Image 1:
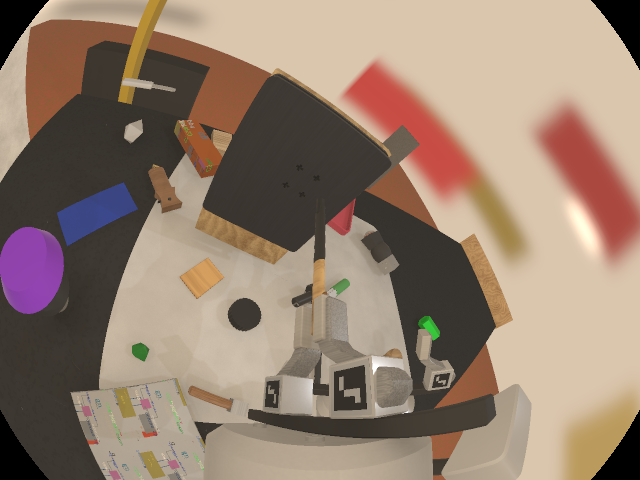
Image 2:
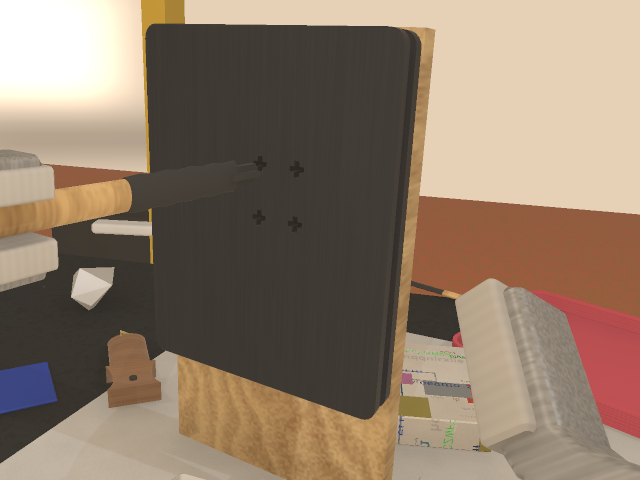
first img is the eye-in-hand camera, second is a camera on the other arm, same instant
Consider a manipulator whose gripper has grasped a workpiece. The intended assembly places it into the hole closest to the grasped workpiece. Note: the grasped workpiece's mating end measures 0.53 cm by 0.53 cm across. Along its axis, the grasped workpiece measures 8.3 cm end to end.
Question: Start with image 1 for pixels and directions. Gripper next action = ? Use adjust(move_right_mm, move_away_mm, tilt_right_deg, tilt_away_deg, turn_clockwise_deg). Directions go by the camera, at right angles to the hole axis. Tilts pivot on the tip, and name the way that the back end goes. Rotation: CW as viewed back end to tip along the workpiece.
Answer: adjust(-3.5, 1.3, -1, 1, -1)
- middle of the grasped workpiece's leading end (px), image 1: (320, 200)
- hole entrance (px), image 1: (316, 178)
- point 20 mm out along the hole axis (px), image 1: (315, 194)
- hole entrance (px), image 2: (296, 169)
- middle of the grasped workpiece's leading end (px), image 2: (253, 172)
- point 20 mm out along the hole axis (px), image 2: (262, 178)
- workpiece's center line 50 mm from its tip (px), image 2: (118, 196)
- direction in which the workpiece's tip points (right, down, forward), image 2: [0.49, -0.20, 0.85]
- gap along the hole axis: 27.8 mm
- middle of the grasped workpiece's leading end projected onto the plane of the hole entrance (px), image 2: (302, 161)
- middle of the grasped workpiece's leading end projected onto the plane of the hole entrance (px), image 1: (321, 177)
